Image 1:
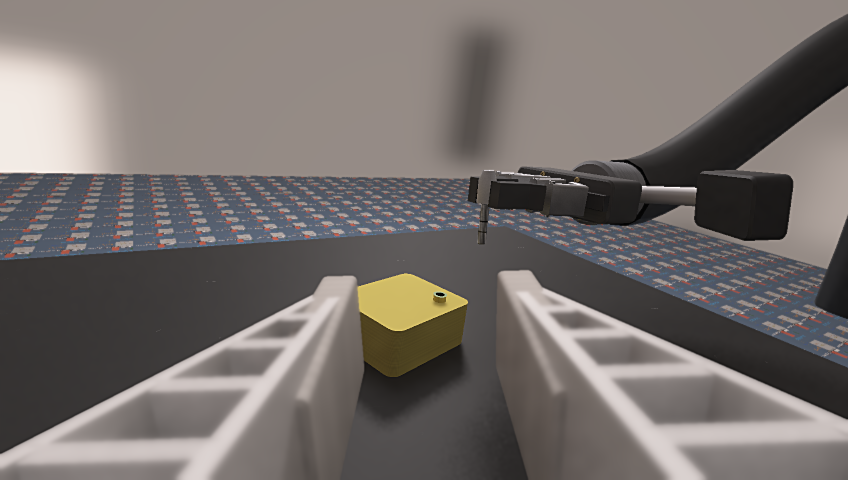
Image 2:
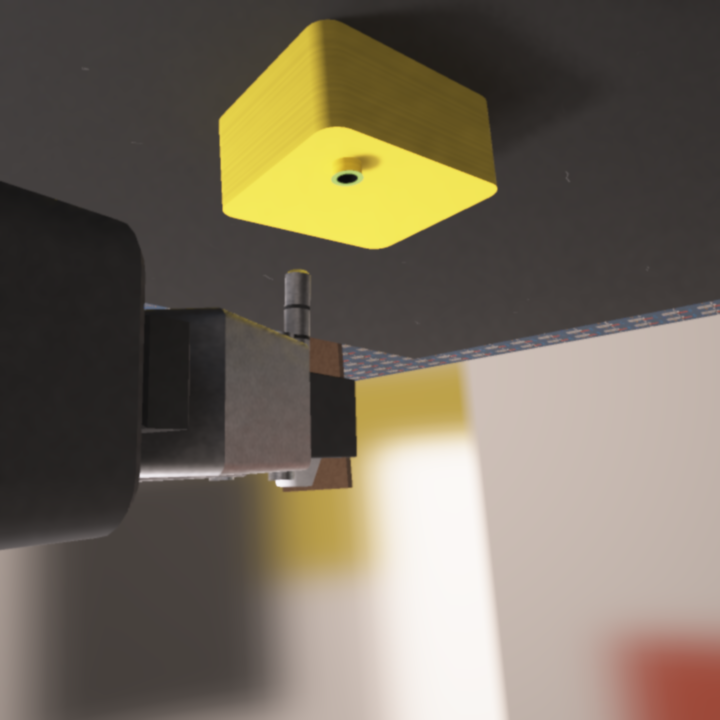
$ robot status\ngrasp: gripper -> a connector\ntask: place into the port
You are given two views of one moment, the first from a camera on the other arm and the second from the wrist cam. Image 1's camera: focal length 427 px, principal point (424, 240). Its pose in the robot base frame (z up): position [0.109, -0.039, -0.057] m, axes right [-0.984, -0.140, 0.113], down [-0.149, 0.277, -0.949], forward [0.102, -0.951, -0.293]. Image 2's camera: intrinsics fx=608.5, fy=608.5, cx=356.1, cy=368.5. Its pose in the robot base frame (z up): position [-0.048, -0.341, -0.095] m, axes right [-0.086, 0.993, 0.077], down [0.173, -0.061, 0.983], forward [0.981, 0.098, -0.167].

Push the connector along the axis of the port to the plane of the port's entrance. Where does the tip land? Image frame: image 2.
(289, 137)
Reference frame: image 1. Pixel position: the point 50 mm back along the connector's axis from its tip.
(488, 174)
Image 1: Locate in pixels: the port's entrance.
(440, 294)
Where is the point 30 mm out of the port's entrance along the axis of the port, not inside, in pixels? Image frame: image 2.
(354, 273)
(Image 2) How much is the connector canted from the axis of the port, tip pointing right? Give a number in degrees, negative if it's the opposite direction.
5
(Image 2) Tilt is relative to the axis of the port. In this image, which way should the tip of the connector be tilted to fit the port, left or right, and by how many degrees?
Left, 5 degrees
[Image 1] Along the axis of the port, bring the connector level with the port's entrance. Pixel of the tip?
(473, 290)
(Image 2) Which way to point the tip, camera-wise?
Away from the camera.
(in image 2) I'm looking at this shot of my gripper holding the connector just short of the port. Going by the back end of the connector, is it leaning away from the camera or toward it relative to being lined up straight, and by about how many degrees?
Away from the camera, 3°
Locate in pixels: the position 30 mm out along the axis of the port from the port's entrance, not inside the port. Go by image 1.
(445, 255)
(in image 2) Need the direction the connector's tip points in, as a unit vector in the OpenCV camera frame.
[0.00, -0.99, 0.12]
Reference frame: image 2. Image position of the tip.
(298, 271)
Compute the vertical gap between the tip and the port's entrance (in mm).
37.0 mm
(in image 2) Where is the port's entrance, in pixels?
(347, 178)
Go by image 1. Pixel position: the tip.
(481, 244)
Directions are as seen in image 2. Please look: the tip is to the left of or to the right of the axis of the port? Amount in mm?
Left, 15.4 mm
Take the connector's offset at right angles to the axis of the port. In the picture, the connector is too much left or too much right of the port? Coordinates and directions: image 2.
Too much left
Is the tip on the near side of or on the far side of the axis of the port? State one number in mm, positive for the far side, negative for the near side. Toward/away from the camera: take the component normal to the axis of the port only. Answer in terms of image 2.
-24.9
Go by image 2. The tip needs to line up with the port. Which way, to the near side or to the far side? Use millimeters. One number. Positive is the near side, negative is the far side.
-24.9
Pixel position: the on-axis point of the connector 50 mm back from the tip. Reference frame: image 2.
(294, 472)
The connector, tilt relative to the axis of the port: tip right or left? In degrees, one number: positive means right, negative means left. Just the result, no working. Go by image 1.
3
